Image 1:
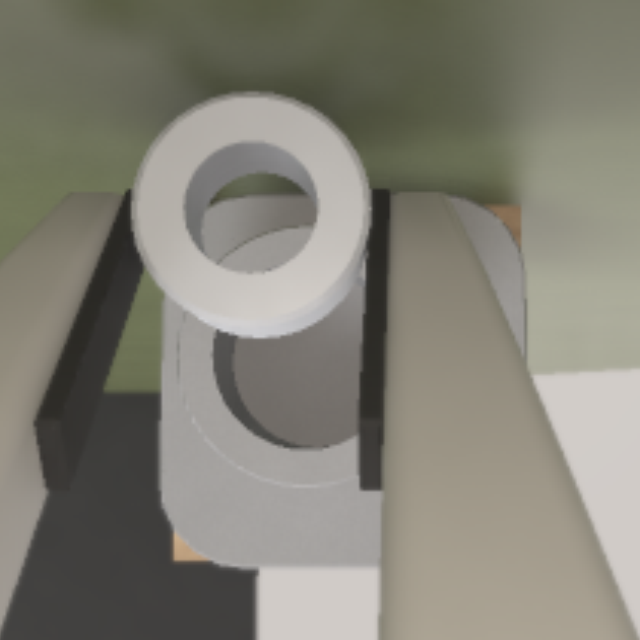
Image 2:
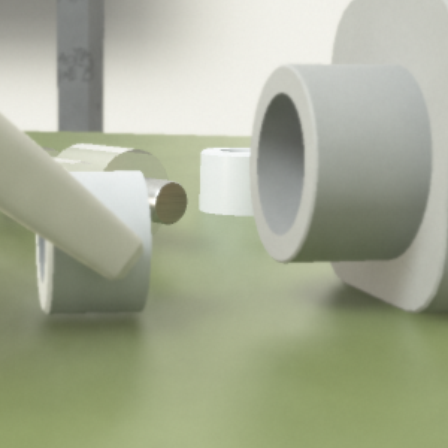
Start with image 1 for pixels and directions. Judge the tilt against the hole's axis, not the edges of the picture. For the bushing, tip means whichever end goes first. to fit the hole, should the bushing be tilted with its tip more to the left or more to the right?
right

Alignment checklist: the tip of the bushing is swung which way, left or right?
left

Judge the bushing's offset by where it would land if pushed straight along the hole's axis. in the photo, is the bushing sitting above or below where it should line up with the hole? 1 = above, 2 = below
1

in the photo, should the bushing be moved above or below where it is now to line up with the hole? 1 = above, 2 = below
2

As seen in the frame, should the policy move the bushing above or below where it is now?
Below

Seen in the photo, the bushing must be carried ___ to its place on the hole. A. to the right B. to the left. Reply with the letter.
A

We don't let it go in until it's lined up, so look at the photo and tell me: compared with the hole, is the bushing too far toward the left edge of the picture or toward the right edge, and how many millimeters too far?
Toward the left edge, 2.7 mm

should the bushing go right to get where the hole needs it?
yes
